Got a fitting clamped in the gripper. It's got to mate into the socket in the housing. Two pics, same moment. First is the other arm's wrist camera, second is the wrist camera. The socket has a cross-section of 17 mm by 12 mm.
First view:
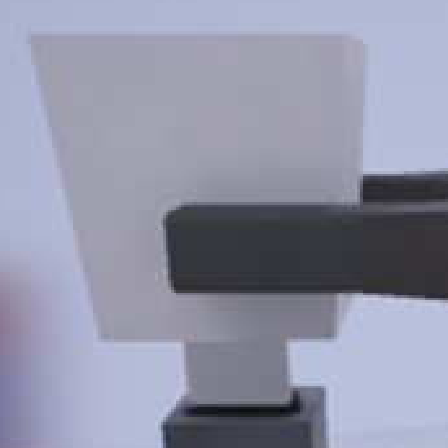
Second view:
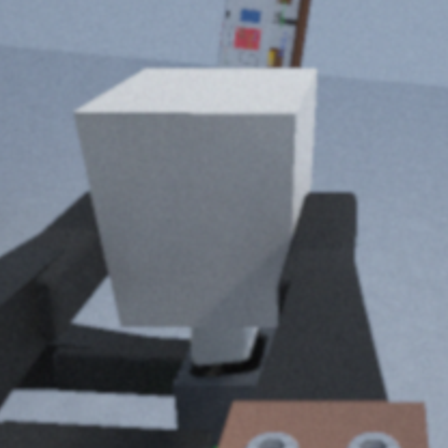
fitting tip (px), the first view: (245, 393)
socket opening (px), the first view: (247, 402)
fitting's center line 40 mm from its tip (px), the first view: (224, 115)
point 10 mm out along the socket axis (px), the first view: (242, 338)
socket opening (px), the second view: (231, 351)
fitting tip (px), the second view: (227, 344)
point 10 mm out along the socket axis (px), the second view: (228, 304)
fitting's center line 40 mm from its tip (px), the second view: (214, 142)
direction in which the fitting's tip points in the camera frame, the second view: [0.00, 0.96, 0.27]
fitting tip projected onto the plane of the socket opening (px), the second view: (227, 351)
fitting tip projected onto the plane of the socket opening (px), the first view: (246, 403)
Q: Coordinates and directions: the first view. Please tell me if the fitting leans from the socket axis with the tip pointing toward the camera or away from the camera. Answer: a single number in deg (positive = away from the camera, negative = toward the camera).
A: 0
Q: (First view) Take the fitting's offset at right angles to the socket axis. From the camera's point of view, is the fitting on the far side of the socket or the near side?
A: The near side
